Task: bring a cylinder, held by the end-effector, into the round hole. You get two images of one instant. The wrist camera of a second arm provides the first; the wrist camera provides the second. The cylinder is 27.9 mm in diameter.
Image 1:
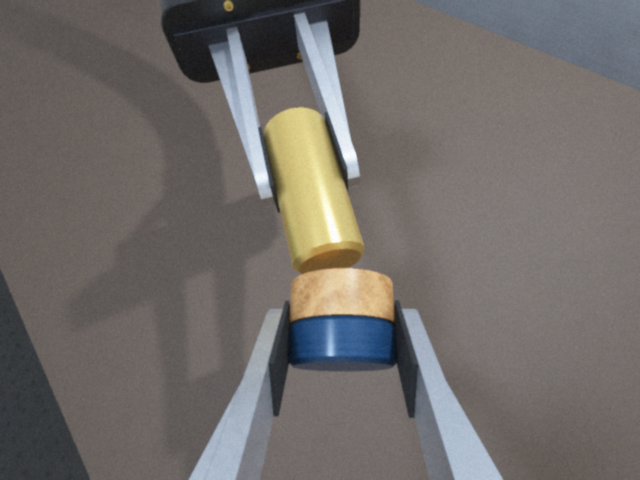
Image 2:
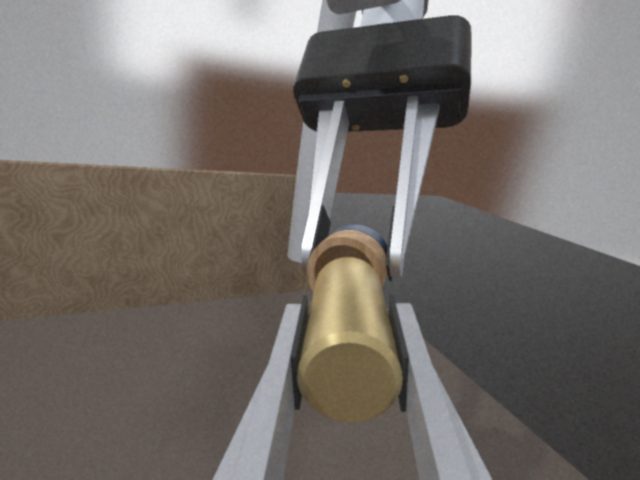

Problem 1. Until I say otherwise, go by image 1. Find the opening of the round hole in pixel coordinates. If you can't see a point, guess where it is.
(341, 285)
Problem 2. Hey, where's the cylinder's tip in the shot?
(330, 263)
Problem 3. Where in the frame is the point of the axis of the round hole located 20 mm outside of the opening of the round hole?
(340, 234)
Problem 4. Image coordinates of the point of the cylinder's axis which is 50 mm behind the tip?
(302, 157)
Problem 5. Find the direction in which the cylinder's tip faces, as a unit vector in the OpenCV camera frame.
[0.23, 0.88, -0.42]
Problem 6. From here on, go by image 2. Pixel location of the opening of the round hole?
(343, 275)
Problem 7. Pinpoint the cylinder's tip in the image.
(347, 286)
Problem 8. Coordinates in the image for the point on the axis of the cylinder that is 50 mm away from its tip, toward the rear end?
(348, 349)
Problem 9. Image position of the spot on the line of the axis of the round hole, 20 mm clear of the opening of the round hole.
(331, 291)
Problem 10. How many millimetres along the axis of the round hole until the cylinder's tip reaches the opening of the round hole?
9.0 mm
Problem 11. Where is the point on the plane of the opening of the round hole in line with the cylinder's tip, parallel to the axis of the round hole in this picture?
(352, 279)
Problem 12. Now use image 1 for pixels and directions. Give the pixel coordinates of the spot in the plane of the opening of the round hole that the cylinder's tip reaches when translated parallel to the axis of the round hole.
(330, 286)
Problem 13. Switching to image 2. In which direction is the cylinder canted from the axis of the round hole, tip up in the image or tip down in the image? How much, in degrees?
0°
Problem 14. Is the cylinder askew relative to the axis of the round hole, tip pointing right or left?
left
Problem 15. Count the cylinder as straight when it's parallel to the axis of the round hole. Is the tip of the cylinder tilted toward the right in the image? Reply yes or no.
no
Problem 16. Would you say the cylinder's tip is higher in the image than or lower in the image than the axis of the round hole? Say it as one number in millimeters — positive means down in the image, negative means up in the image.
1.7
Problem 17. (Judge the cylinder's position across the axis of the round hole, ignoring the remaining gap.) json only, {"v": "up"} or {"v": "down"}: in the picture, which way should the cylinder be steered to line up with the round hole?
{"v": "up"}
